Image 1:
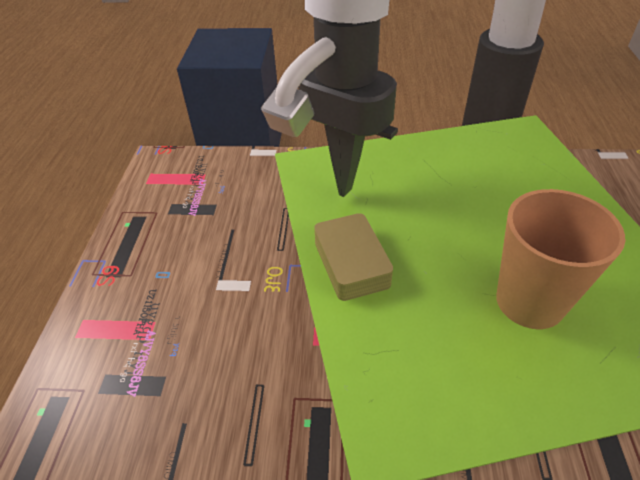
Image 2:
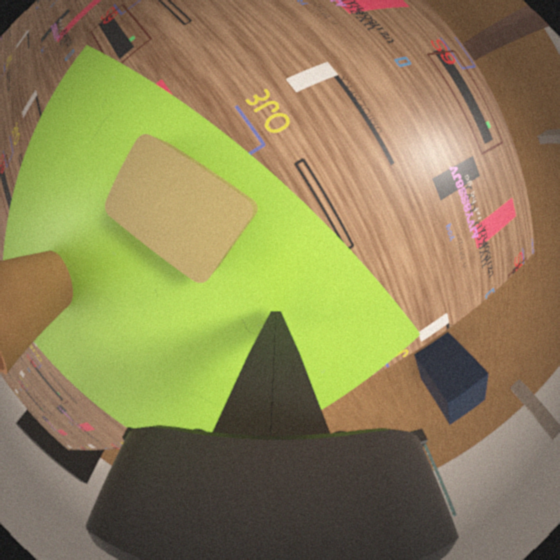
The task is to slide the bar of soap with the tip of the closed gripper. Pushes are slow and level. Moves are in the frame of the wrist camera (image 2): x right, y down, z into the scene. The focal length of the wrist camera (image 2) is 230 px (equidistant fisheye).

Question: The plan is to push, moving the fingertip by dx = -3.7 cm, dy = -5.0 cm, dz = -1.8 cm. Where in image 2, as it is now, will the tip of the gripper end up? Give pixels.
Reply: (207, 234)

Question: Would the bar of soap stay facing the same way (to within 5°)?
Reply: Yes

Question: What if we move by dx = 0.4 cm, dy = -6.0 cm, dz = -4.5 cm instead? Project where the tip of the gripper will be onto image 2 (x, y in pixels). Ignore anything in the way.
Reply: (284, 198)

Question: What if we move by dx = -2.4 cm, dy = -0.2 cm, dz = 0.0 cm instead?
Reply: (237, 317)

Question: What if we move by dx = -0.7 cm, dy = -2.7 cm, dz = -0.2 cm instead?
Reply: (264, 276)
